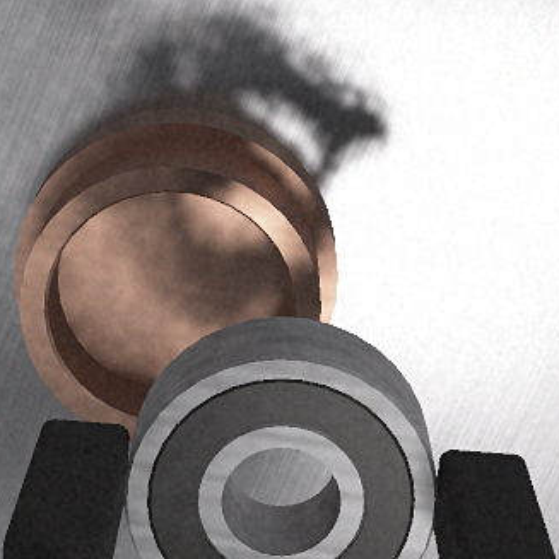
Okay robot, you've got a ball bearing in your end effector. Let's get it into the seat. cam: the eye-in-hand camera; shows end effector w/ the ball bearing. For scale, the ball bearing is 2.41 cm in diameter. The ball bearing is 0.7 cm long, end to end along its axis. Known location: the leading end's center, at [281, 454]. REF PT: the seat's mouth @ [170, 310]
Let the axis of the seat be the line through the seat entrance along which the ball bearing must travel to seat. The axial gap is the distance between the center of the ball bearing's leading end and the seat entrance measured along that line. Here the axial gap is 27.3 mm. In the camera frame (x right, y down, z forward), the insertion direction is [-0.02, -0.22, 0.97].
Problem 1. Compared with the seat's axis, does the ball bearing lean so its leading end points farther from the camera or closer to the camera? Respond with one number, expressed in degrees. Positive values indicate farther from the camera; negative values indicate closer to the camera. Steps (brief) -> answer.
If it were straight, the ball bearing would be seen about 28° from end-on
It's seen about 28° from end-on
Its tail end leans 28 - 28 = 0°
Final answer: 0

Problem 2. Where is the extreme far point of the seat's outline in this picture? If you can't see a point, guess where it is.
[161, 422]

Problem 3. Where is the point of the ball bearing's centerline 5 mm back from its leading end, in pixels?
[281, 486]

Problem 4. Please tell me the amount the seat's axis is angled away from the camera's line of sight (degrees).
23

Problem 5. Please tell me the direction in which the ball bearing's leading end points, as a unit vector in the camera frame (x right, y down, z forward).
[-0.02, -0.22, 0.97]

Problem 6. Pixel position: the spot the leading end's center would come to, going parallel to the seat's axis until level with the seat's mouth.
[281, 319]
